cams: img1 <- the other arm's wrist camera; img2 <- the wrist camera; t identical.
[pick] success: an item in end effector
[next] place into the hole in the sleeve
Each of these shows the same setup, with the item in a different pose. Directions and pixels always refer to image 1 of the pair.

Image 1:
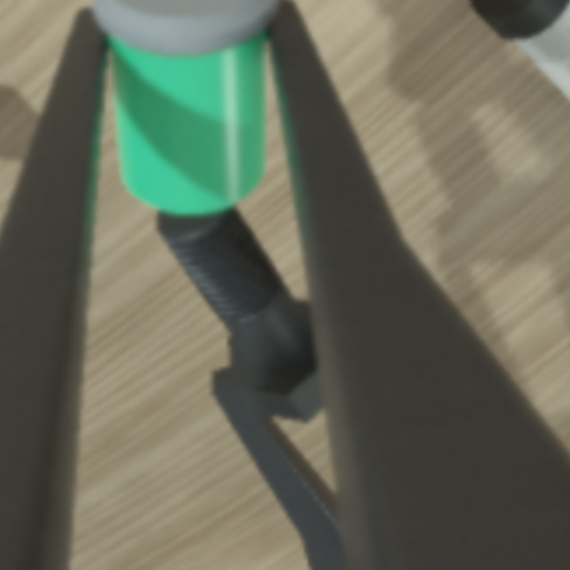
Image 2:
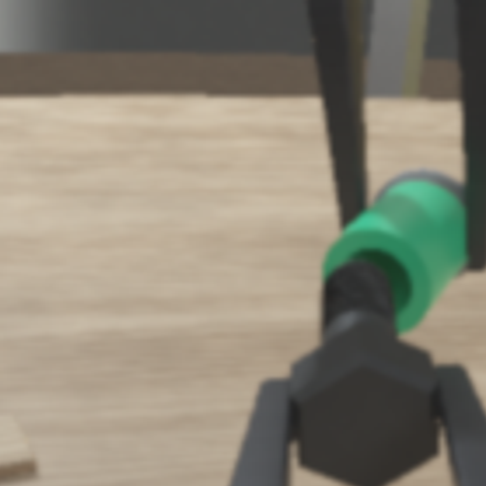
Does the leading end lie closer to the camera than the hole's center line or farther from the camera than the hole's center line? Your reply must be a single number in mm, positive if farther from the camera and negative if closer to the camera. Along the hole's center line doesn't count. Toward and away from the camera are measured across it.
-2

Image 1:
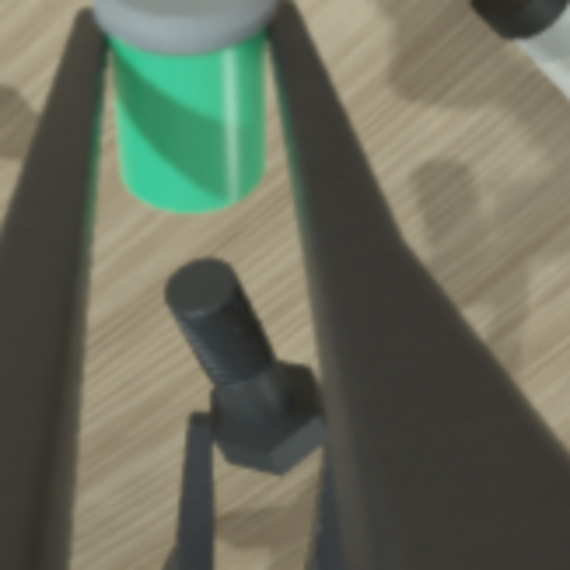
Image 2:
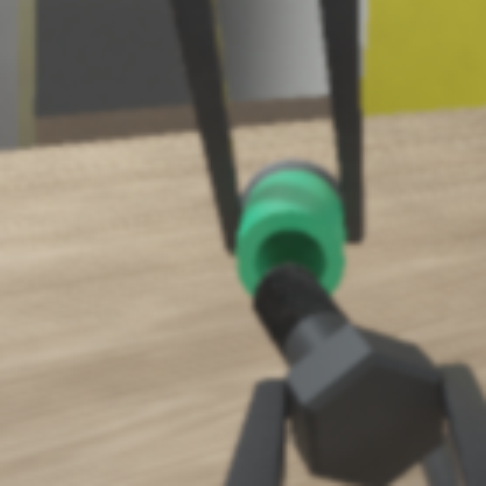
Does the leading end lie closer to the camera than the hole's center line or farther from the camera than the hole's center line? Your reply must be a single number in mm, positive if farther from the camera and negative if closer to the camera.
-3
